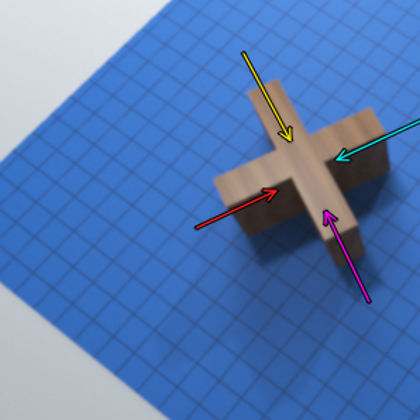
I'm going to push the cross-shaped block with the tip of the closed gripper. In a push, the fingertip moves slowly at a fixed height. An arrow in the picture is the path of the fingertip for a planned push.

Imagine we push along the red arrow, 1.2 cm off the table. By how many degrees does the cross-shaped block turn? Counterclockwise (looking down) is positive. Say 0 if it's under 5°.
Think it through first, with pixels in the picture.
The push goes from (196, 227) to (275, 190).
In the picture, it goes mostly right.
The center of mass is at (307, 174). Projected to the push's height, it's at (309, 178).
The push's line passes through the center of mass.
Pushing right, through the center of mass, slides it with almost no turn.
Answer: 0
